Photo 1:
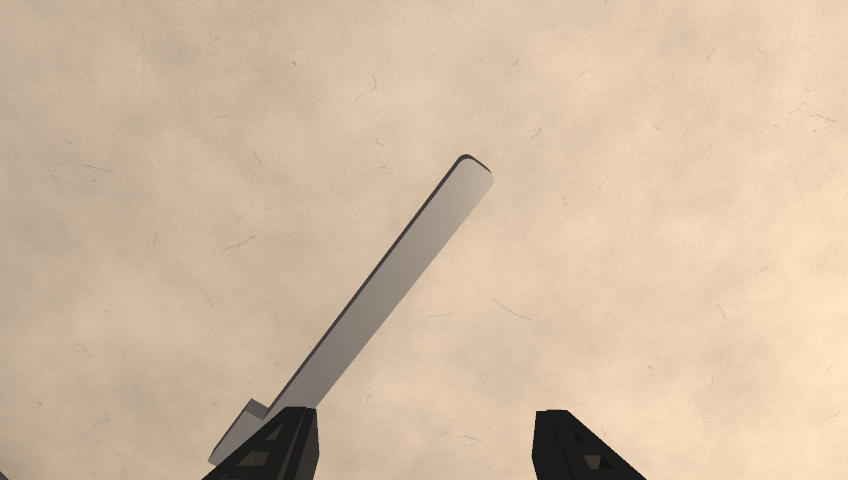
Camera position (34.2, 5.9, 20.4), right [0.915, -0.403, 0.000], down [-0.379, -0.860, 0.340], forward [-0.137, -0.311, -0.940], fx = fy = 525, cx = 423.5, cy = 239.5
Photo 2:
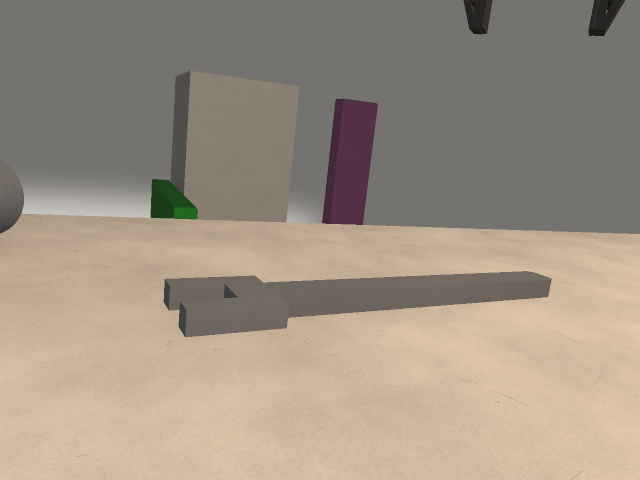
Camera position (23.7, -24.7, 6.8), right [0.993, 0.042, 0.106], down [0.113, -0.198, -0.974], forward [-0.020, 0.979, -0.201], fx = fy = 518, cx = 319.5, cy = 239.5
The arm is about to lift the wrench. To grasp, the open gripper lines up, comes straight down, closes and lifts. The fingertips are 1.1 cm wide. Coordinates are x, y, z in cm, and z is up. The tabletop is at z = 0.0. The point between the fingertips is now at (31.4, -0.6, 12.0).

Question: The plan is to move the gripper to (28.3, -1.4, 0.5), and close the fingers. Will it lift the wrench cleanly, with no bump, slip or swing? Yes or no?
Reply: No

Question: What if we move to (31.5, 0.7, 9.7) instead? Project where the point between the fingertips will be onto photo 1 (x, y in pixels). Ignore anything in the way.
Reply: (406, 320)

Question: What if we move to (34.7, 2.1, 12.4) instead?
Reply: (544, 265)
